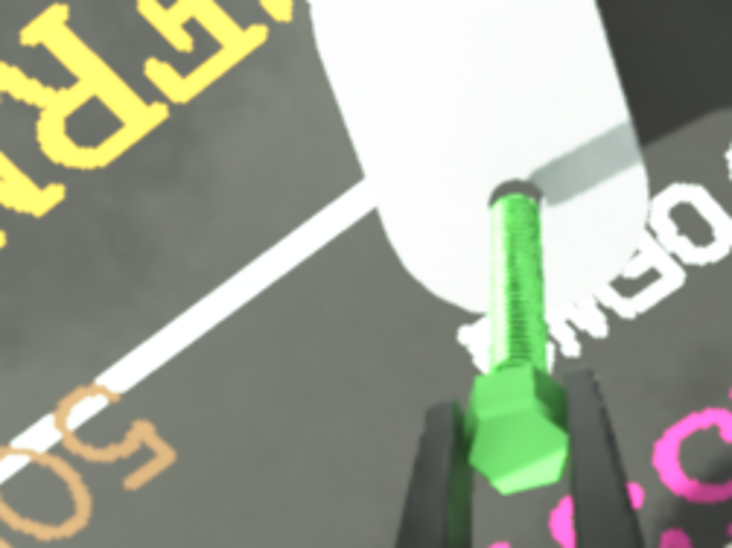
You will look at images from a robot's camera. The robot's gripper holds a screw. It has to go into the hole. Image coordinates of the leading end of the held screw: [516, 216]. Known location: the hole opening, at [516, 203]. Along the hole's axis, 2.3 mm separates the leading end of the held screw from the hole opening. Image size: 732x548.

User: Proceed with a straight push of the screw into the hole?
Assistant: Yes. It's lined up and straight, so push it straight in.
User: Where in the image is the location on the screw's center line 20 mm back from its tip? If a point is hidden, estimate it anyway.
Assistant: [517, 346]
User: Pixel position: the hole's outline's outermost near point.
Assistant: [515, 178]
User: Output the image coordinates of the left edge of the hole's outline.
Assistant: [487, 203]
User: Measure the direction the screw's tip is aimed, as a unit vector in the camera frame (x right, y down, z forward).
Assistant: [0.00, -0.33, 0.94]
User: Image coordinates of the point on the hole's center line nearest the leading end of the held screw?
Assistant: [516, 216]
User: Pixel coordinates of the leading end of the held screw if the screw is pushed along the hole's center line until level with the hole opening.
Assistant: [516, 204]
